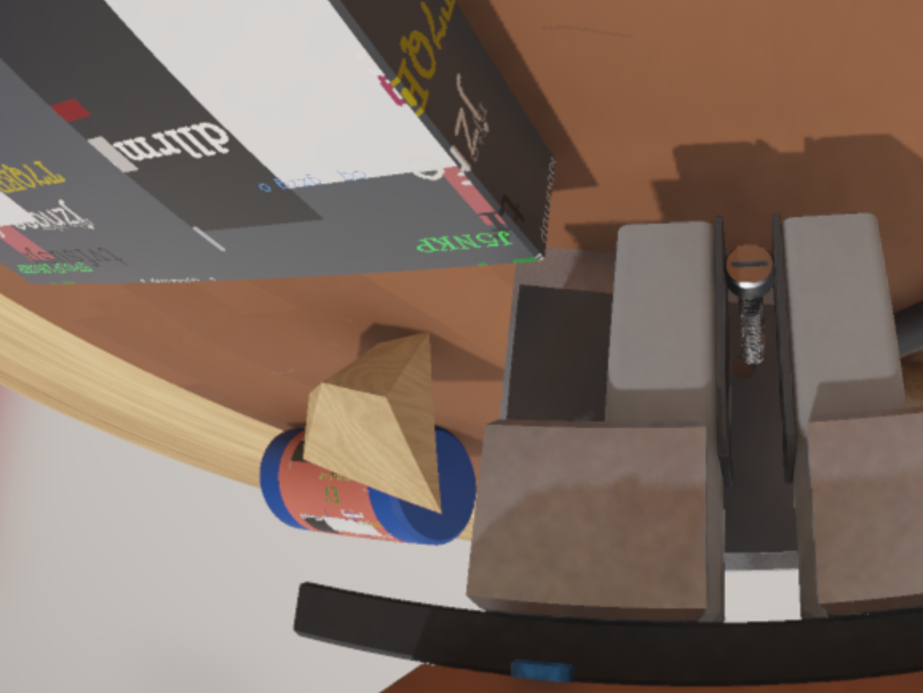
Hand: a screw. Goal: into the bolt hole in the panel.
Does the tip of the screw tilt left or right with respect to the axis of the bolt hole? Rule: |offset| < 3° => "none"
Right
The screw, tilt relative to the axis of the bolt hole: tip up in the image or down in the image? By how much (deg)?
5.7° down
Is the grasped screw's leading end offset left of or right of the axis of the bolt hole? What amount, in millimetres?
0 mm
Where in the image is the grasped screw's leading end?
[753, 355]
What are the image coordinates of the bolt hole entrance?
[743, 366]
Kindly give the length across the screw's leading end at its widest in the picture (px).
21
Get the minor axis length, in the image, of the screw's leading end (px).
19
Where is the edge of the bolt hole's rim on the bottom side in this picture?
[743, 379]
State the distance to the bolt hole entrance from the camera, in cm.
10.8 cm
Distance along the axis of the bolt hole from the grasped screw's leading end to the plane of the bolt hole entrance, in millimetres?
5 mm
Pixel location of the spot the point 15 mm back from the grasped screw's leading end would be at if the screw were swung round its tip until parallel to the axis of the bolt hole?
[786, 315]
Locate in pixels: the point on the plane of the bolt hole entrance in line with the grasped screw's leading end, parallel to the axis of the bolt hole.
[744, 366]
